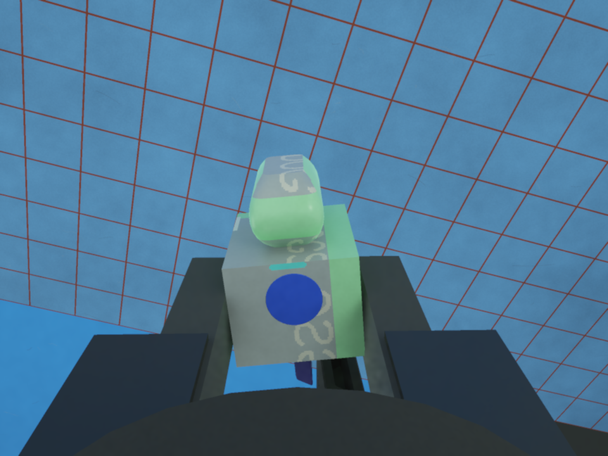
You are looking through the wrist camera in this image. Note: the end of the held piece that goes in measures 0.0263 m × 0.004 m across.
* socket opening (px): (339, 361)
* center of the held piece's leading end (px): (303, 356)
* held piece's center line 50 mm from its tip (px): (283, 165)
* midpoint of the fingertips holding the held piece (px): (296, 286)
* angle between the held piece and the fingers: 90 deg
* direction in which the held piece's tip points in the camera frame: [0.09, 0.94, 0.34]
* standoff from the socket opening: 1.8 mm
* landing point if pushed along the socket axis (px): (303, 362)
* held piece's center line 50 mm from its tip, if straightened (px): (303, 164)
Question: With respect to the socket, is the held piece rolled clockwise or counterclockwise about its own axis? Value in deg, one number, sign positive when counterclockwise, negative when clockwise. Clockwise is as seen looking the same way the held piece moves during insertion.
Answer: -2
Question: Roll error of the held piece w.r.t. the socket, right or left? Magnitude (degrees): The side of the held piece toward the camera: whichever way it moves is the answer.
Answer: left, 2 deg
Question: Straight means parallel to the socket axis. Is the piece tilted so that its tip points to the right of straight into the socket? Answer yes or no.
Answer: yes
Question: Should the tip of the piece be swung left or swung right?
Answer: It should be swung left.
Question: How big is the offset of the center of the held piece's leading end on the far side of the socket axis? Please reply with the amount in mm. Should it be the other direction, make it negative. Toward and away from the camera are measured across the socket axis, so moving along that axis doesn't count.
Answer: -0.7
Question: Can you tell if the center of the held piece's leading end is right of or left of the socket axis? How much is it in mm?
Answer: left, 9.1 mm
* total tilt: 5 deg
